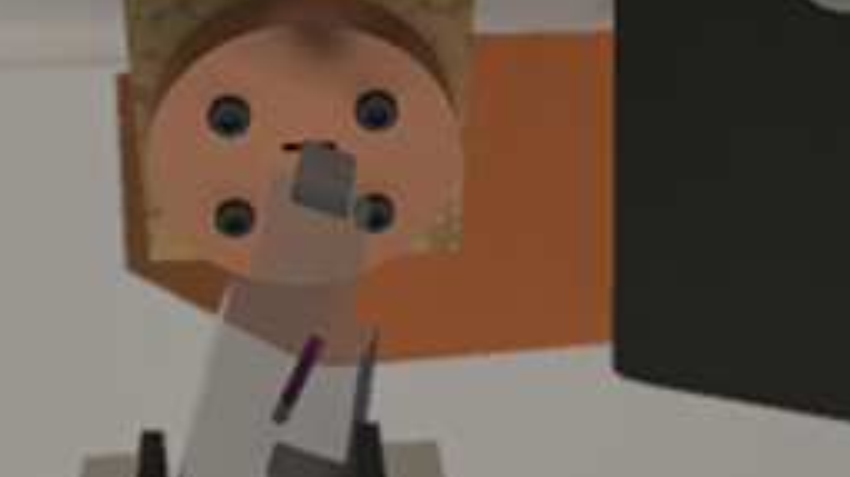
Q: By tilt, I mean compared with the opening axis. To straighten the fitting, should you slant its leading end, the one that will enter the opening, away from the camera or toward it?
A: away
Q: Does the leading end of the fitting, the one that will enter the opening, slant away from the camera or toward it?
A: toward
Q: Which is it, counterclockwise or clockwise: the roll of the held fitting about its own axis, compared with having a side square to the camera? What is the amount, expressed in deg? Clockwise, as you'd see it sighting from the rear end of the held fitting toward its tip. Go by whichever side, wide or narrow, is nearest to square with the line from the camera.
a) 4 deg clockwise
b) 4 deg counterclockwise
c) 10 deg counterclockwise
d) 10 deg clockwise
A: d
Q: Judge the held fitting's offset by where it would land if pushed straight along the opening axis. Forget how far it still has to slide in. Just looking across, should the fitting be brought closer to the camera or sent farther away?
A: farther away
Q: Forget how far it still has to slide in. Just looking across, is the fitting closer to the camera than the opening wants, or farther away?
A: closer
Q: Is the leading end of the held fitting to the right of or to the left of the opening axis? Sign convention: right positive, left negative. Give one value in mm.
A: 2
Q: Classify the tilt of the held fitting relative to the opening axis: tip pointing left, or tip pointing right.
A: Right
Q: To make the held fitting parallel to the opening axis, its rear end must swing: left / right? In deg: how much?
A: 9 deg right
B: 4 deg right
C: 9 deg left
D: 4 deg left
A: A
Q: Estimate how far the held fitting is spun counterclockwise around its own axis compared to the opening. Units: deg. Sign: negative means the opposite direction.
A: -19
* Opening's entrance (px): [309, 147]
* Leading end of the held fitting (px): [329, 150]
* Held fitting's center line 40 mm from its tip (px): [282, 402]
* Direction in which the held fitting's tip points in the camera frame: [0.15, -0.69, 0.71]
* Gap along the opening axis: 11 mm
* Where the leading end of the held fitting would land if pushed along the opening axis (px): [325, 100]
